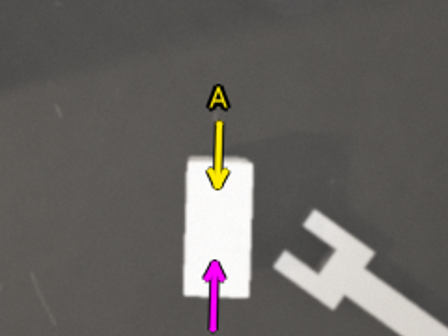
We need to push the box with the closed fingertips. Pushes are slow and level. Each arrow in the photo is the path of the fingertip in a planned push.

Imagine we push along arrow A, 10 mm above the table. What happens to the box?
It slides along with almost no turn.

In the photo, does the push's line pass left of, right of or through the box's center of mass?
Through it

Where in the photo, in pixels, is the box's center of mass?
[216, 221]

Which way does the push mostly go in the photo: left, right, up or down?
down
